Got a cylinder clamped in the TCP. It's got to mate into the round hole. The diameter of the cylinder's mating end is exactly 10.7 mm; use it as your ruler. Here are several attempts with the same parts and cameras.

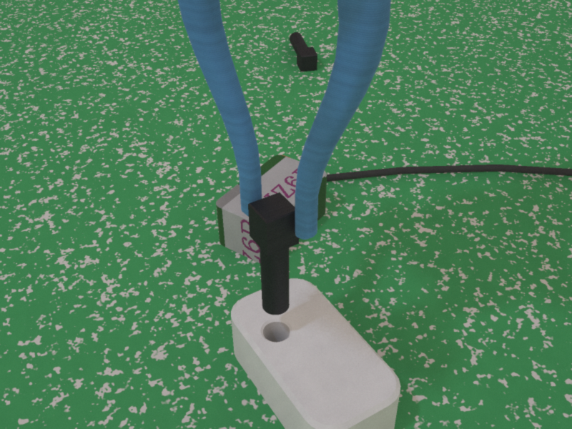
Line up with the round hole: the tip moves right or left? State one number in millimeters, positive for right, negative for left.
0.0
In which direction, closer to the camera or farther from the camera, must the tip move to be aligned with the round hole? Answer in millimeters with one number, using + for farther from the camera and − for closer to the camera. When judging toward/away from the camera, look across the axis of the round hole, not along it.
0.0
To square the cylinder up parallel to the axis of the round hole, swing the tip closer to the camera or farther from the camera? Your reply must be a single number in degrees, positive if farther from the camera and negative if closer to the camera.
0
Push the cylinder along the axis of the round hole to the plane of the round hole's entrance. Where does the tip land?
(276, 330)
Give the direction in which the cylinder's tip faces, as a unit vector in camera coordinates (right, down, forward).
[0.01, 0.79, 0.62]
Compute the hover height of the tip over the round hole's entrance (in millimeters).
14.5 mm

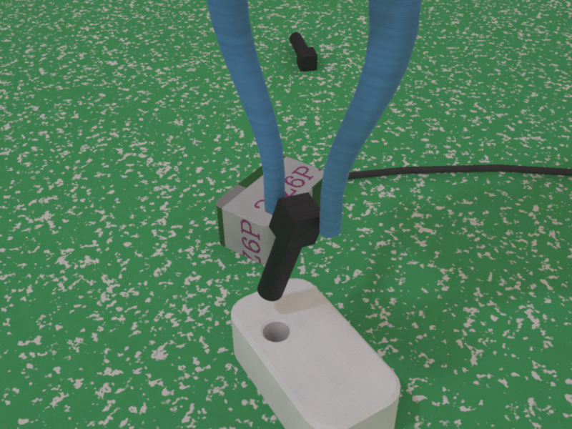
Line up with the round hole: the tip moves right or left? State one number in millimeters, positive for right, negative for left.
+2.1
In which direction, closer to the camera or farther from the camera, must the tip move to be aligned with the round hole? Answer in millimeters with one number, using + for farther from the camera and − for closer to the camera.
-9.7
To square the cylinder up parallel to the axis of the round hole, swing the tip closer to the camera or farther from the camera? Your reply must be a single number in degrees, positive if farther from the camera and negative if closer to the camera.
-7
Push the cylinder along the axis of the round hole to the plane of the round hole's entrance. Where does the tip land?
(270, 312)
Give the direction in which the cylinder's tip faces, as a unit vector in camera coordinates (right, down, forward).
[-0.26, 0.69, 0.68]
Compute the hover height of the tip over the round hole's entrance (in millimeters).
12.9 mm

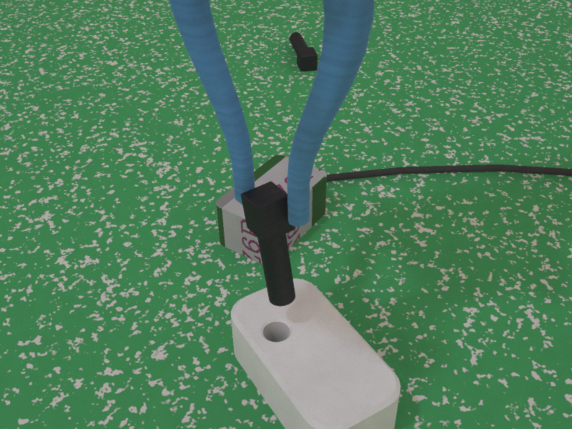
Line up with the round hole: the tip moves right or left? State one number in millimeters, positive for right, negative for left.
-2.6
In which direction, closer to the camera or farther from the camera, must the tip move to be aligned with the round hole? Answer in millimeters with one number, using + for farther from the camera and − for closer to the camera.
-3.6
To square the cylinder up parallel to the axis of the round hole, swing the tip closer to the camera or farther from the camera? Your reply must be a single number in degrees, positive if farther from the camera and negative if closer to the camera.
+4
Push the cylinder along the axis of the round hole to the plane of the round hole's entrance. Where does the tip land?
(282, 323)
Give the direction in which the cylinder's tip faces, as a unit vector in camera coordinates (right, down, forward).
[0.12, 0.82, 0.56]
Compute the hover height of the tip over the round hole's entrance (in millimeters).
15.2 mm

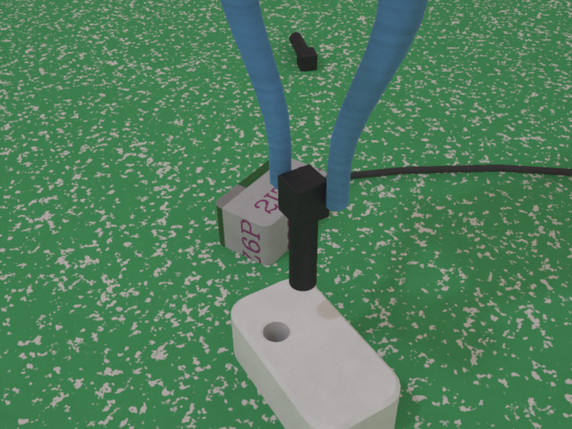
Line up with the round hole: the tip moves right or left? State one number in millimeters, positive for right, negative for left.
-10.5
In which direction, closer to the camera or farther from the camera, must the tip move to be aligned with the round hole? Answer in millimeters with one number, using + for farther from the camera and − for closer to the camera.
-2.3
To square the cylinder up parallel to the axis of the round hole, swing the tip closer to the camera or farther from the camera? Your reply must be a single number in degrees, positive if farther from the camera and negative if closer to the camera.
0
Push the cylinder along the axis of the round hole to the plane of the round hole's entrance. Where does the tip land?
(302, 325)
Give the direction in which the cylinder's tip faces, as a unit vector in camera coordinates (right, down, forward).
[0.01, 0.79, 0.62]
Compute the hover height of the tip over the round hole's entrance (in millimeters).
24.9 mm

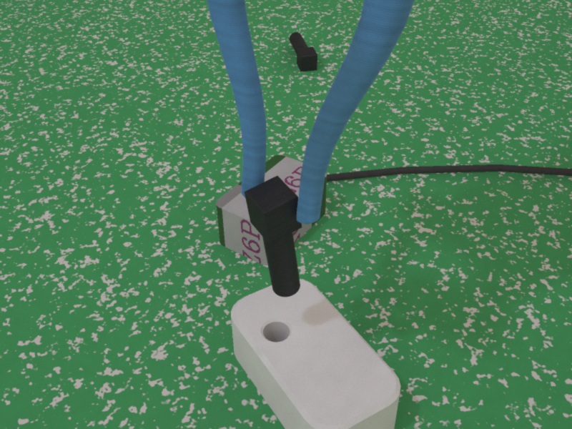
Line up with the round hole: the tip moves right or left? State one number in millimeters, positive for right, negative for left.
-4.2
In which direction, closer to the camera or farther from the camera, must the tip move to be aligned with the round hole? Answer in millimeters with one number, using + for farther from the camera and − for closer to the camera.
+1.3
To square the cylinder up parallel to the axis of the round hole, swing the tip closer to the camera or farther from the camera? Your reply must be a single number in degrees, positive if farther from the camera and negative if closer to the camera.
-7
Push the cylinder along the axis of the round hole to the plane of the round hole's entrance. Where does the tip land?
(286, 332)
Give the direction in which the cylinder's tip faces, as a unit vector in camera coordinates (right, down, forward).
[0.11, 0.70, 0.71]
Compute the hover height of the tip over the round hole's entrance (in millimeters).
26.1 mm

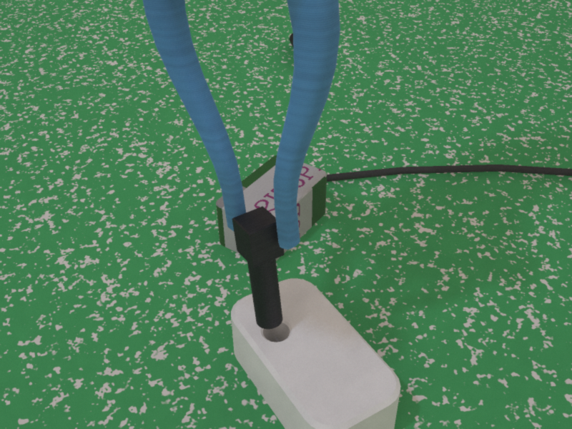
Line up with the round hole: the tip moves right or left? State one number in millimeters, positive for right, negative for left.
+2.7
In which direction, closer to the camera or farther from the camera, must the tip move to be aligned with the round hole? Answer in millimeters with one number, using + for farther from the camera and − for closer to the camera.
+0.3
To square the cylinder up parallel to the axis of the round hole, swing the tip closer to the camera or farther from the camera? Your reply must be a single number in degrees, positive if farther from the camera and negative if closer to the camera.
+5
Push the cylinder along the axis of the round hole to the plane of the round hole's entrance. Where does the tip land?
(269, 330)
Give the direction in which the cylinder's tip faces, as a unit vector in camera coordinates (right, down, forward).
[0.08, 0.83, 0.55]
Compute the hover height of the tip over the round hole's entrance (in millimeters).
6.6 mm
